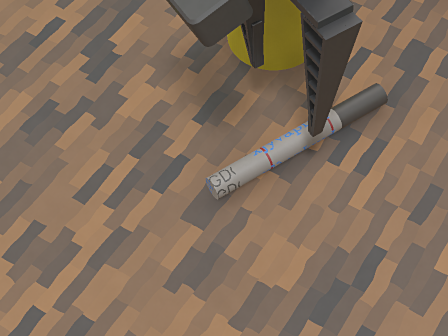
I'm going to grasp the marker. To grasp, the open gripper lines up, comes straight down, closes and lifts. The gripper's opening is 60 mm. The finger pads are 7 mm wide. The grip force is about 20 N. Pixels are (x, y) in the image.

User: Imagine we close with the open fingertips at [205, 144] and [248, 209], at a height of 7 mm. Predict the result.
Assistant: It's held firmly, and lifts cleanly.
